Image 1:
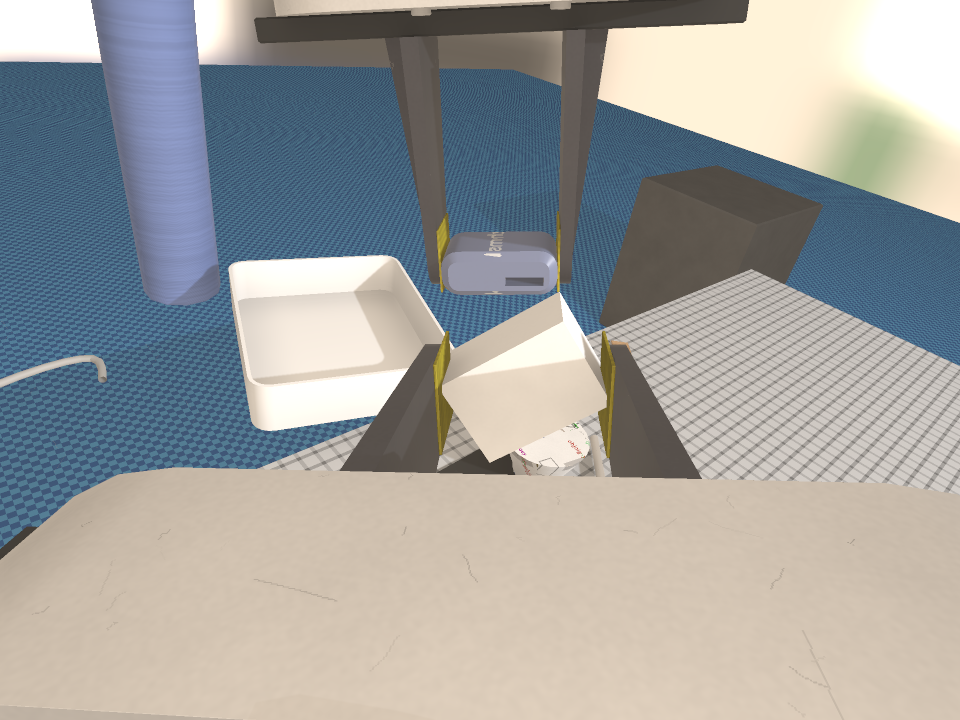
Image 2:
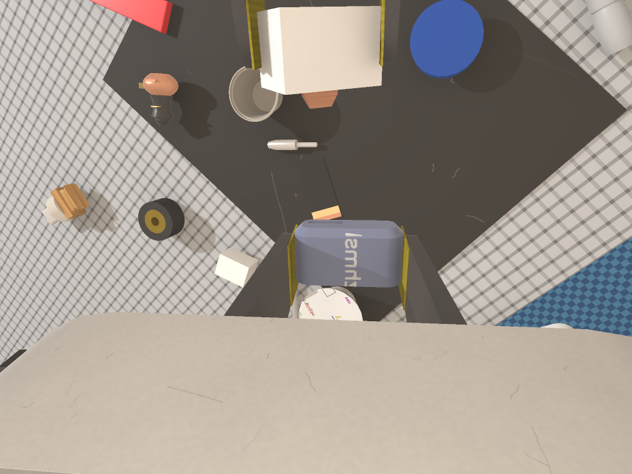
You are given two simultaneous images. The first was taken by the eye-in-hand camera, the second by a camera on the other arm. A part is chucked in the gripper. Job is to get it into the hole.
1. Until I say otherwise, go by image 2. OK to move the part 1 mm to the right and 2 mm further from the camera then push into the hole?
Not yet. That move goes the wrong way. Swing the part's rear end 9 degrees further from the camera, pivoting on its tip. Twist it 30 degrees clockwise, as seen from its rear end. Move the part 1 mm to the right and 2 mm nearer to the camera. Then guide it straight in.
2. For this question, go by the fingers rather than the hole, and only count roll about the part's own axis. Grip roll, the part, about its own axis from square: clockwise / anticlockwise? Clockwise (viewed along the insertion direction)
anticlockwise
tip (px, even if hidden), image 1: x=526, y=348
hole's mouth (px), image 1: x=524, y=281
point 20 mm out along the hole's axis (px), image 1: x=522, y=311
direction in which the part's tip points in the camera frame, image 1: [0.08, -0.39, 0.92]
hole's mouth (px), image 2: x=325, y=222
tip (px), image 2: x=320, y=107
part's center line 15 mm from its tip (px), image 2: x=318, y=54
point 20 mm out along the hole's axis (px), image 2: x=324, y=162
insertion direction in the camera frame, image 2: [0.01, 0.95, 0.32]
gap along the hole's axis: 37 mm
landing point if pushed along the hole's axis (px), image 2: x=321, y=220
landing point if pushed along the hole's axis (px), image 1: x=528, y=286
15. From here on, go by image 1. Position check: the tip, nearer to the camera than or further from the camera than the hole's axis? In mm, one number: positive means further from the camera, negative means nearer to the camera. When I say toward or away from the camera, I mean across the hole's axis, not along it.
2
